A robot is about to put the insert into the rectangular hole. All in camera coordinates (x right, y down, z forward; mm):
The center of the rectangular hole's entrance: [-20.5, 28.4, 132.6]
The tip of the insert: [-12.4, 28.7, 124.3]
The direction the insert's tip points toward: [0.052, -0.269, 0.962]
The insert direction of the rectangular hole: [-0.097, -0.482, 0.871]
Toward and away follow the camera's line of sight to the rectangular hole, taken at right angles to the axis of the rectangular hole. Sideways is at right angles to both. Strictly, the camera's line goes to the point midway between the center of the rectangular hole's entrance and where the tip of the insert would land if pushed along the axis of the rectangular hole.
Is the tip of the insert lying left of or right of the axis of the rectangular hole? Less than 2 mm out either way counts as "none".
right
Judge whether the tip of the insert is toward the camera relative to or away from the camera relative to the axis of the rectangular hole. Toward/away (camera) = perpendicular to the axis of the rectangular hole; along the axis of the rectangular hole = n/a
toward
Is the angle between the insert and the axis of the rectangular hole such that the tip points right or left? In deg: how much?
right, 9°
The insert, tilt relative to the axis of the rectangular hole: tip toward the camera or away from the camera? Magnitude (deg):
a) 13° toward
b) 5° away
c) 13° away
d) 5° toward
c
